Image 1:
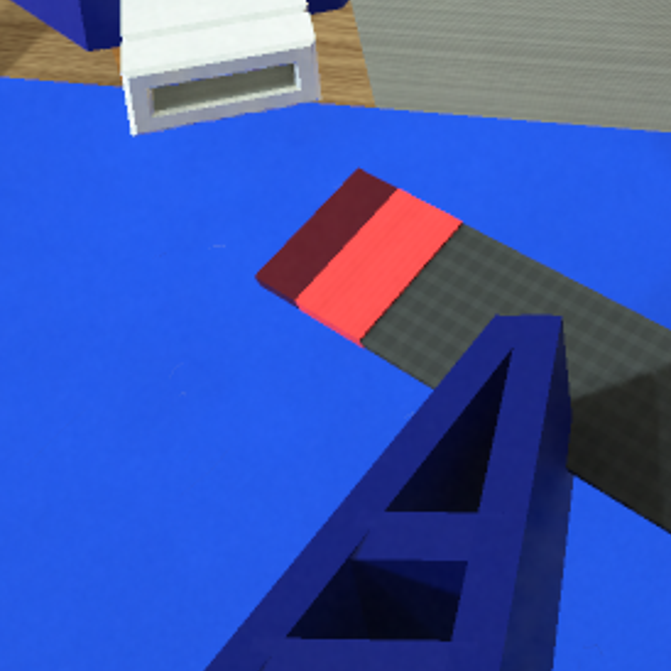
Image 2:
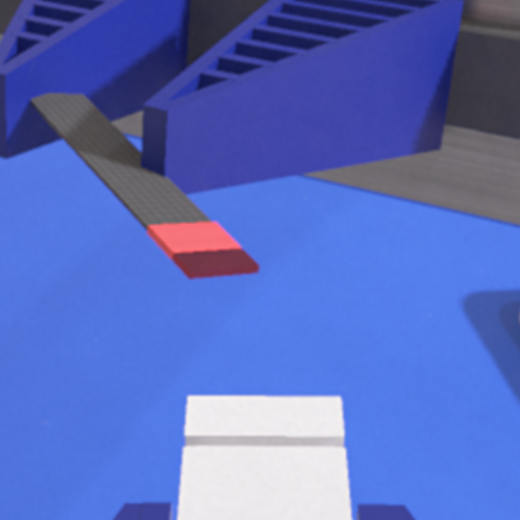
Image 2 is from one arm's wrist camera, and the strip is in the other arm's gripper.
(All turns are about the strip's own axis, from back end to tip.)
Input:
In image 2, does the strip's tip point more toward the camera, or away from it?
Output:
Toward
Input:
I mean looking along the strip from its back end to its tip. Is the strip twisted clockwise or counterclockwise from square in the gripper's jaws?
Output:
Counterclockwise
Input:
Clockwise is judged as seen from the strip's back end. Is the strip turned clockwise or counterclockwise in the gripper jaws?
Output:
Counterclockwise
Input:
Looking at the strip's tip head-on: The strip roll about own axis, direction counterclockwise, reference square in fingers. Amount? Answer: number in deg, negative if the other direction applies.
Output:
-19
